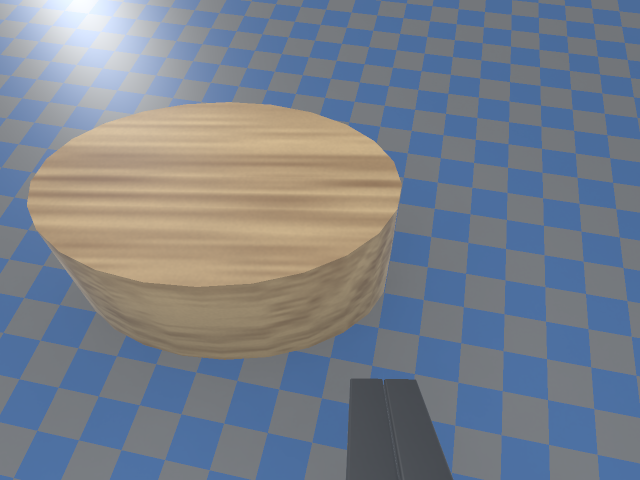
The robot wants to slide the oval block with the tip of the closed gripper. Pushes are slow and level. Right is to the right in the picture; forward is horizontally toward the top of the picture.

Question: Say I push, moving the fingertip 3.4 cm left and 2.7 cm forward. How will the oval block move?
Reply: It slides, and turns clockwise by about 15° (seen from above).

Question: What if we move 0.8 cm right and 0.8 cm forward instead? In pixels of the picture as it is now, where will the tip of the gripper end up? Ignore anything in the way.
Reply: (418, 375)

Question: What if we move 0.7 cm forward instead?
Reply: (379, 378)
